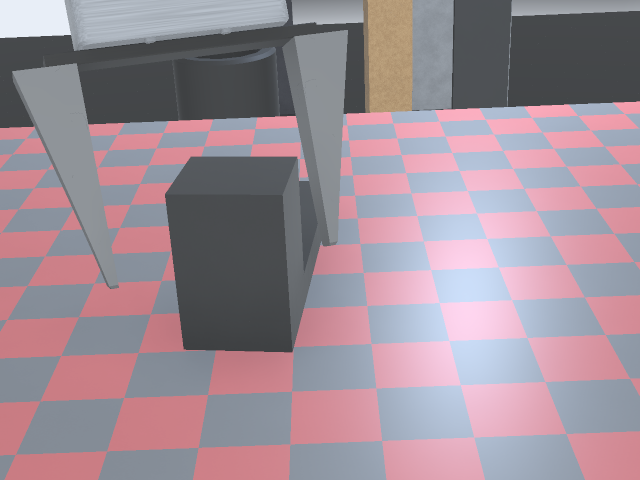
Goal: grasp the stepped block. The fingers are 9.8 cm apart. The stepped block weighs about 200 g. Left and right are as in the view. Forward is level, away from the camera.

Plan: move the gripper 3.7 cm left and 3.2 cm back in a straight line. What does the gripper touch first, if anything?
The stepped block
